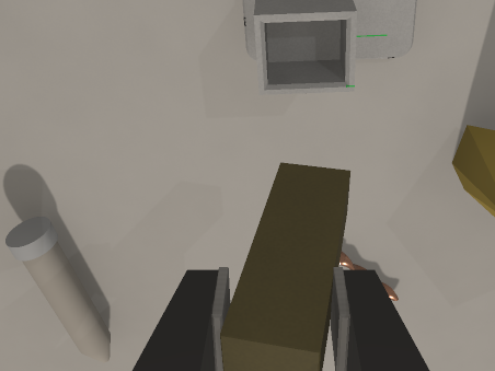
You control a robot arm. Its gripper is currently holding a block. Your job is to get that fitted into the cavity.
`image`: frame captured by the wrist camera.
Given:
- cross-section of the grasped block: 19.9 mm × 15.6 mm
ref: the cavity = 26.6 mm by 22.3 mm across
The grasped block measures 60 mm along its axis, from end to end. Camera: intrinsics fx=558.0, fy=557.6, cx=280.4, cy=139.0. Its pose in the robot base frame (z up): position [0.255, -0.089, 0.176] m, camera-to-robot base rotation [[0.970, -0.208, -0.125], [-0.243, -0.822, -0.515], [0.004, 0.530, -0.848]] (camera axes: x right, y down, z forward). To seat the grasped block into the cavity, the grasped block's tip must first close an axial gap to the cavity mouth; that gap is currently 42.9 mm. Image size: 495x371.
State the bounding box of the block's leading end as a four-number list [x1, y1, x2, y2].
[280, 161, 350, 213]
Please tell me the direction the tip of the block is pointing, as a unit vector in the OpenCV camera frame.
[0.20, -0.53, 0.82]
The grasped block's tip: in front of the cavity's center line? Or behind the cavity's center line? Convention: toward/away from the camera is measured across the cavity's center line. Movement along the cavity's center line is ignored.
behind
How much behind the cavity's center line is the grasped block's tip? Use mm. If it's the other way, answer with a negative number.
23
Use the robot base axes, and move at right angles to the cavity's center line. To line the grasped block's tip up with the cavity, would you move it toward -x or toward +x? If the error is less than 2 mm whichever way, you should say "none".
+x
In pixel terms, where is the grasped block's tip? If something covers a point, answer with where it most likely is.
(314, 187)
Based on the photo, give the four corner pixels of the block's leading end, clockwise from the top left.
(280, 161), (350, 170), (347, 213), (280, 204)
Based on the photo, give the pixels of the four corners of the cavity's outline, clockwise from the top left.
(264, 24), (346, 21), (345, 83), (267, 86)
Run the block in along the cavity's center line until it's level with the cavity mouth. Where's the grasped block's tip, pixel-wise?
(307, 114)
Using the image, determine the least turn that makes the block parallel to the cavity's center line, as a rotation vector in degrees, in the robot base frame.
[2, 12, 0]
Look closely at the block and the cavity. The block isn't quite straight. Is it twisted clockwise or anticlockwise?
clockwise
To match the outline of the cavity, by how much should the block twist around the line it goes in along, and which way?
Anticlockwise, 2°.
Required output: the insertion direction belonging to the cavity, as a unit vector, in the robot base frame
[0.00, 0.00, -1.00]
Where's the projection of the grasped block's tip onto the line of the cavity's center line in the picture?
(312, 119)
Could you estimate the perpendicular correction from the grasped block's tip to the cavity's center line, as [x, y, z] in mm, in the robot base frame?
[4.4, 22.4, 0.0]
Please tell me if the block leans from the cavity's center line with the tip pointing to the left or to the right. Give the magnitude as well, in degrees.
right, 12 degrees
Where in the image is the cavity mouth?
(306, 54)
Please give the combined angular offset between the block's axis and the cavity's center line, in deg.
12 degrees
